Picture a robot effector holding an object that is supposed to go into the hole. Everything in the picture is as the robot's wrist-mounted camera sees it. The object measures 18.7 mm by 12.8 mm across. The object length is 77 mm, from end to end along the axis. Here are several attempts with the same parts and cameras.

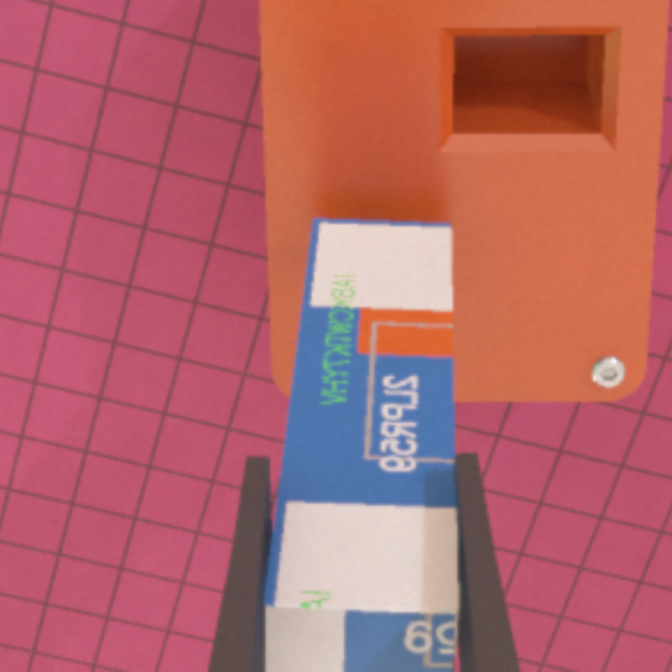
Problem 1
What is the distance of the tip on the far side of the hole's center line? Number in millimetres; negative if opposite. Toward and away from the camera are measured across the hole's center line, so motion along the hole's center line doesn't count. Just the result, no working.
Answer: 22
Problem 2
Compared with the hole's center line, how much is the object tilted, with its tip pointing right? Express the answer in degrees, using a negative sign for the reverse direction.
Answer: 2
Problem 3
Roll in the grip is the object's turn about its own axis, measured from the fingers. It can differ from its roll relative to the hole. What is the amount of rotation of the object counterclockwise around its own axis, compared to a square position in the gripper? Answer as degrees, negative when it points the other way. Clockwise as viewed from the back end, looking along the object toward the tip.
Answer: -2
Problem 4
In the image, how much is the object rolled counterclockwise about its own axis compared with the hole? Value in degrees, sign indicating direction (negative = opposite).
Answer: -2
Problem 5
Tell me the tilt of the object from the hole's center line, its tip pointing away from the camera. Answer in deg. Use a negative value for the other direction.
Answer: -2
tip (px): (380, 260)
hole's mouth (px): (529, 90)
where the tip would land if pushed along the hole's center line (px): (380, 246)
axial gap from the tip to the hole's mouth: 4 mm

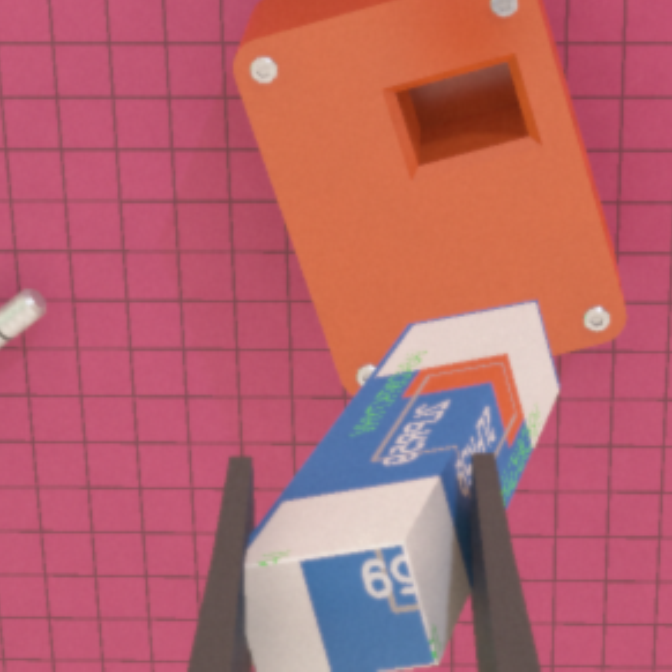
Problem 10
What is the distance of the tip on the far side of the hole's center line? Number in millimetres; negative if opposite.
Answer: 9
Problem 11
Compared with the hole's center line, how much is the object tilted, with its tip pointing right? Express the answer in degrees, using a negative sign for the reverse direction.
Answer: 12
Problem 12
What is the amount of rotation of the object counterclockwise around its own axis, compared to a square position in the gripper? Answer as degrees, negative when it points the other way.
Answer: 15
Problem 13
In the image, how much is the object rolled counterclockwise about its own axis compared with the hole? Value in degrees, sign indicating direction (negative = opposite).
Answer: 0
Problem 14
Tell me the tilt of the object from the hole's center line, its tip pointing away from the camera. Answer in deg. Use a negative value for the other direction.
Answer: 9
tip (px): (484, 354)
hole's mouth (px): (462, 118)
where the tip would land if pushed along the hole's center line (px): (478, 167)
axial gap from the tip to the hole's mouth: 70 mm
